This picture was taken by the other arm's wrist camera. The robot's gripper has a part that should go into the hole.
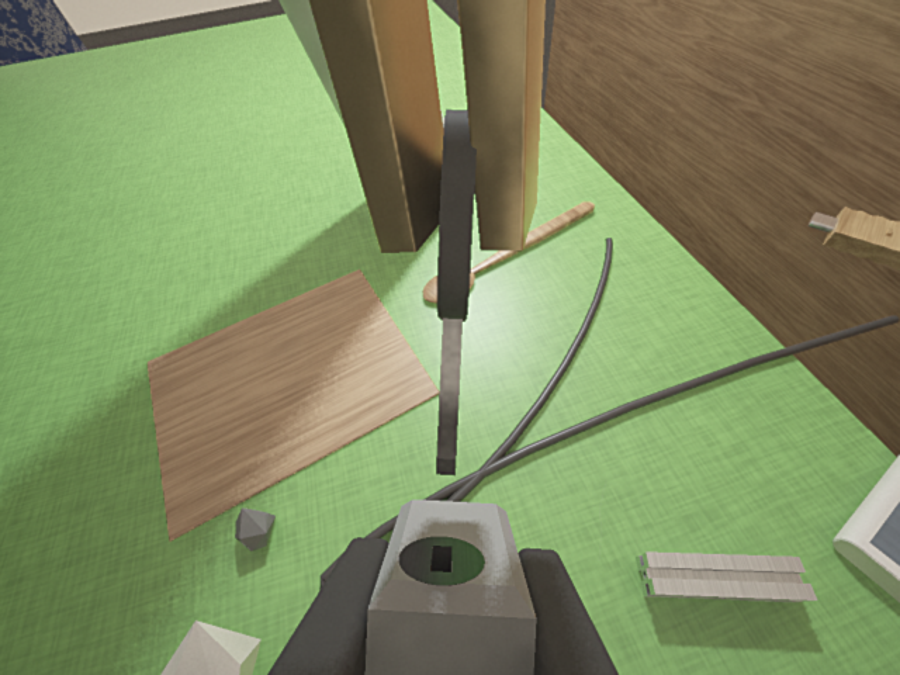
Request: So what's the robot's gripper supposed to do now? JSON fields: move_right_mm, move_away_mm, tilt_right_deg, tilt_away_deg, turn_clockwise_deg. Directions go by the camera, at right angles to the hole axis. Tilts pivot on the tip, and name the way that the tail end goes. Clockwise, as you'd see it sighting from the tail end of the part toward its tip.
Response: {"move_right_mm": -0.1, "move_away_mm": 0.0, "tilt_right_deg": 0, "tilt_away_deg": 0, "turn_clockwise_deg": 0}
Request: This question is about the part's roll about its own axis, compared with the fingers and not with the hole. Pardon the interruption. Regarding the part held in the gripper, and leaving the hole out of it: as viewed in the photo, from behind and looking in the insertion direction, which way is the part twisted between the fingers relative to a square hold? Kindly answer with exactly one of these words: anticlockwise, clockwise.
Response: anticlockwise
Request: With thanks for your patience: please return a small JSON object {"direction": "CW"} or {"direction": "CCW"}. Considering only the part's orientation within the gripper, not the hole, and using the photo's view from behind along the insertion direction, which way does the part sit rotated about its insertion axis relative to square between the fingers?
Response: {"direction": "CCW"}
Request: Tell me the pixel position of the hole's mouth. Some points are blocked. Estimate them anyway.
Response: [441, 558]
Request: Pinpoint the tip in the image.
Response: [445, 472]
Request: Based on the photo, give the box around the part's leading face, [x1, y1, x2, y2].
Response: [436, 470, 455, 475]
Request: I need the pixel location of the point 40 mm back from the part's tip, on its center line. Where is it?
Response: [458, 192]
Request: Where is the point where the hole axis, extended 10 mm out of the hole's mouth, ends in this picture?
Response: [444, 489]
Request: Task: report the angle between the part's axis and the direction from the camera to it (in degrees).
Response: 70.7°
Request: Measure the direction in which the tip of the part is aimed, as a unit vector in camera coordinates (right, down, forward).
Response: [-0.05, 1.00, 0.01]
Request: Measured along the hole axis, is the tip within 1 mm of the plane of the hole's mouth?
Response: No
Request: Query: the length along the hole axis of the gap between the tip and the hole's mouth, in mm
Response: 12 mm
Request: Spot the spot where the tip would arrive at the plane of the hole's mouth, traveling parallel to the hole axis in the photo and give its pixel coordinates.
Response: [442, 558]
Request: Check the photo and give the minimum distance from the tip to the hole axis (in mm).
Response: 0 mm
